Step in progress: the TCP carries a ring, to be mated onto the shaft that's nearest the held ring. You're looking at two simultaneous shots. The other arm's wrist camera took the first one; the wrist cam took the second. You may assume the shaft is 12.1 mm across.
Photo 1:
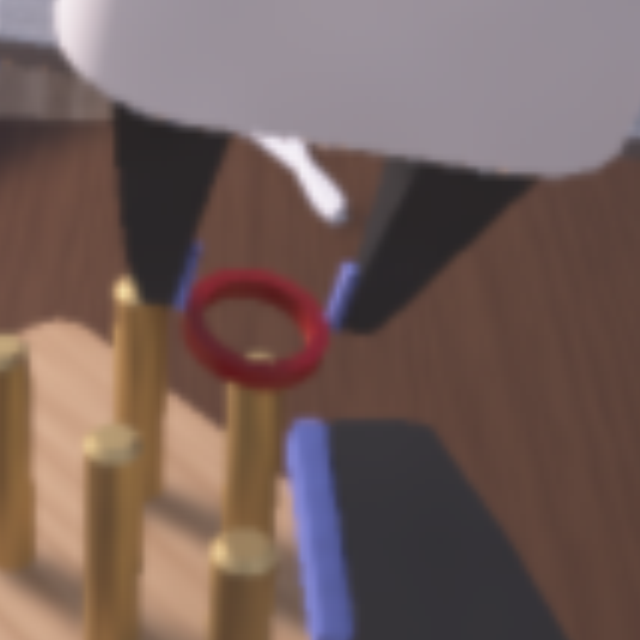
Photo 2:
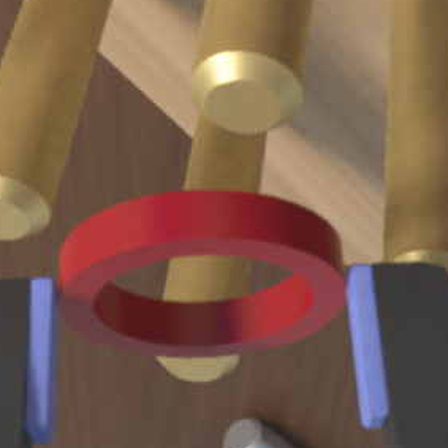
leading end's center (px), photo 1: x=251, y=337
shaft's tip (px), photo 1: x=258, y=364
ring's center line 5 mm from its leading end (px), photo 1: x=257, y=319
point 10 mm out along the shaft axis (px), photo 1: x=261, y=324
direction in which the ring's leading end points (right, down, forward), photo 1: [-0.16, 0.72, 0.67]
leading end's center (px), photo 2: x=201, y=257
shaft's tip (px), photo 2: x=243, y=107
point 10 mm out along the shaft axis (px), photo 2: x=232, y=180
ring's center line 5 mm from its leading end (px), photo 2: x=203, y=302
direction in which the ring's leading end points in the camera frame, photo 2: [-0.05, -0.85, 0.53]
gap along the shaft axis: 13.2 mm
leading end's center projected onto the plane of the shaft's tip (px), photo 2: x=217, y=160
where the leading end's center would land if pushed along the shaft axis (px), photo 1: x=248, y=390

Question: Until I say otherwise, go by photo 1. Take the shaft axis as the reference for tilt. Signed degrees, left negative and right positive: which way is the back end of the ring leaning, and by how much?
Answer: +10°

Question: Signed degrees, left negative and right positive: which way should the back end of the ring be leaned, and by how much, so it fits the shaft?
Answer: -10°

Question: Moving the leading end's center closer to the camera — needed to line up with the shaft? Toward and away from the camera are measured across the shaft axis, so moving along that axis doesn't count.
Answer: no

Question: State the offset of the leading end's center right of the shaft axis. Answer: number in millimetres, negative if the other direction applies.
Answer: -1.7

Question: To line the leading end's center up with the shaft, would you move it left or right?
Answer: right

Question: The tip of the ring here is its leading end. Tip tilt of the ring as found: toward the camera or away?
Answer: As found, the tip is tilted 9° away from the camera.

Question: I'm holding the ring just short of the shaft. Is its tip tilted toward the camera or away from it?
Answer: Away from the camera.
